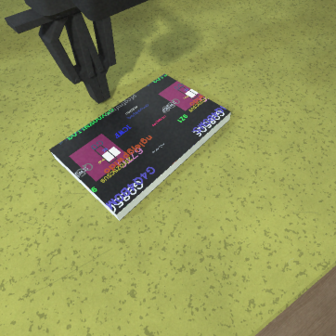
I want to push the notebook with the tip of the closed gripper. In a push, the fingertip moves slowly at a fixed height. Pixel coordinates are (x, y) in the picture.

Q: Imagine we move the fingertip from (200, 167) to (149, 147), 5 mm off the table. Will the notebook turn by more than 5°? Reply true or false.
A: true
